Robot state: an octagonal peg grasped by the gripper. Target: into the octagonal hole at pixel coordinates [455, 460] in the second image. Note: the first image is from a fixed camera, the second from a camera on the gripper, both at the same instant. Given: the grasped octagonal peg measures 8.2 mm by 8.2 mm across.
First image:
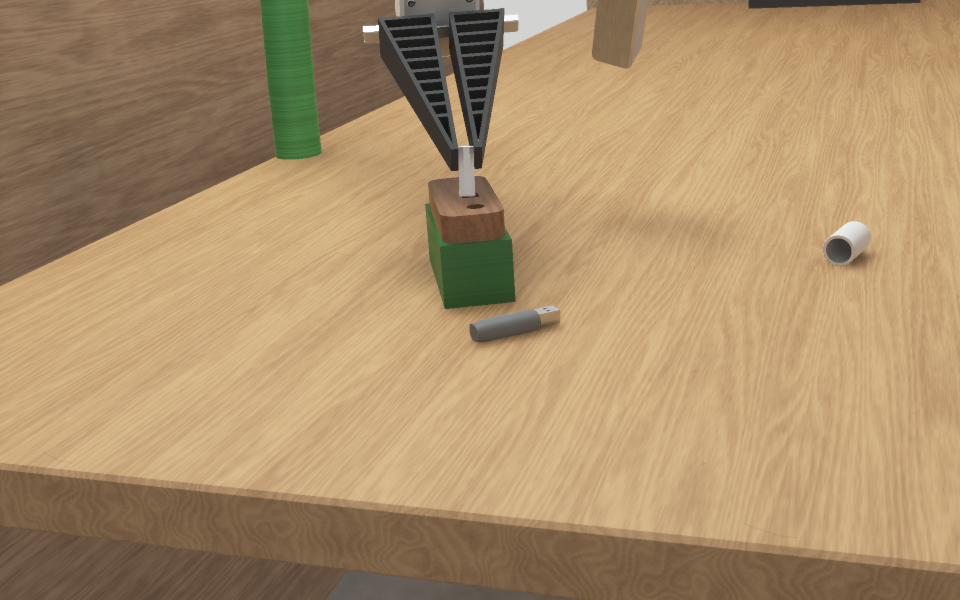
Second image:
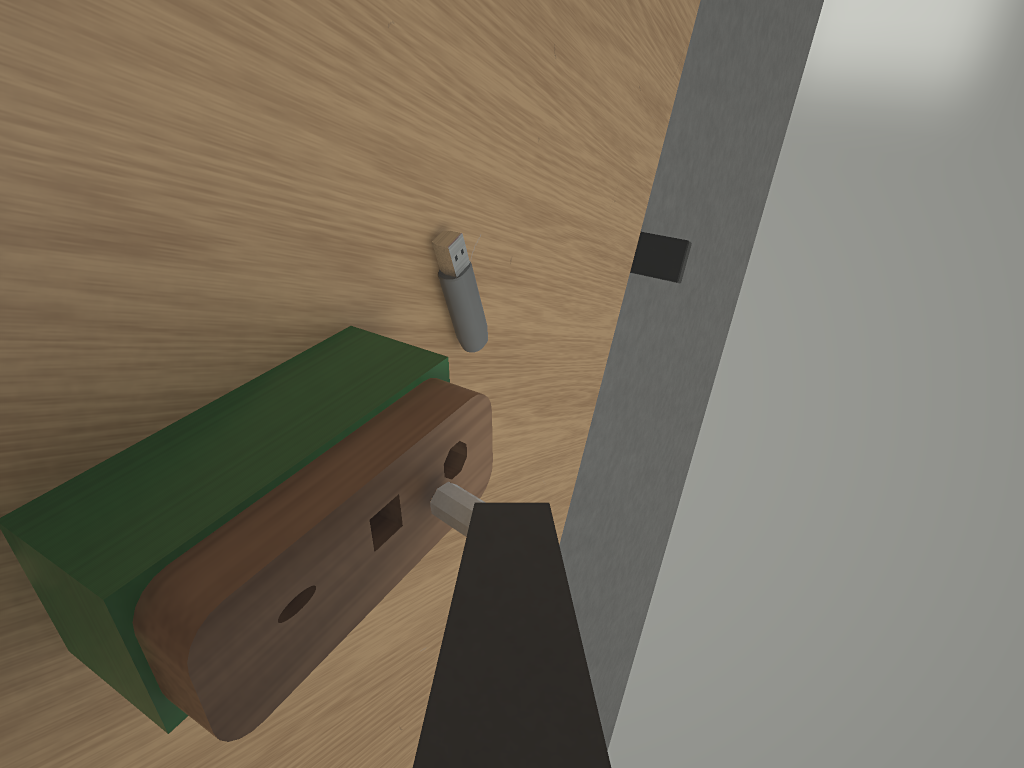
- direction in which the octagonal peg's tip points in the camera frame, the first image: [0.04, 0.99, 0.12]
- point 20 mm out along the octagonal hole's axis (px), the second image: (526, 488)
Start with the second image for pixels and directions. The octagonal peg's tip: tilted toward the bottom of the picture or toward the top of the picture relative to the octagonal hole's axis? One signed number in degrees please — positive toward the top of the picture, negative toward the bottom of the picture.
+6
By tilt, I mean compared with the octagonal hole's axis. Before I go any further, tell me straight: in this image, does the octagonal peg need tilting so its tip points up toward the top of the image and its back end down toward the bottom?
No
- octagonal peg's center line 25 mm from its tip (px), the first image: (465, 149)
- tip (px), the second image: (442, 498)
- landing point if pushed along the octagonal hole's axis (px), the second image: (431, 493)
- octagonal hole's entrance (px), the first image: (475, 206)
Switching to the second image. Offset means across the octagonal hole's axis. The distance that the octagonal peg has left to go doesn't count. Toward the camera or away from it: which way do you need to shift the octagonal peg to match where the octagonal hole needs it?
Away
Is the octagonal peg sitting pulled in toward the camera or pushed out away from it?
Pulled in toward the camera, 4.7 mm.
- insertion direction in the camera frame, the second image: [-0.85, -0.28, 0.45]
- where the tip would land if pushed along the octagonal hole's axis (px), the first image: (467, 202)
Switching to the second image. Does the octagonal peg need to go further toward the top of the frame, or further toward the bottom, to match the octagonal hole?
Further toward the top
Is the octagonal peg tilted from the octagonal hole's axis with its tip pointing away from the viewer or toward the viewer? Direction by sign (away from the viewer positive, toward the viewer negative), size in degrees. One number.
+10
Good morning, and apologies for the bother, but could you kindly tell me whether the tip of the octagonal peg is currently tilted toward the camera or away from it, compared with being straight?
Away
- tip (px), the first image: (467, 196)
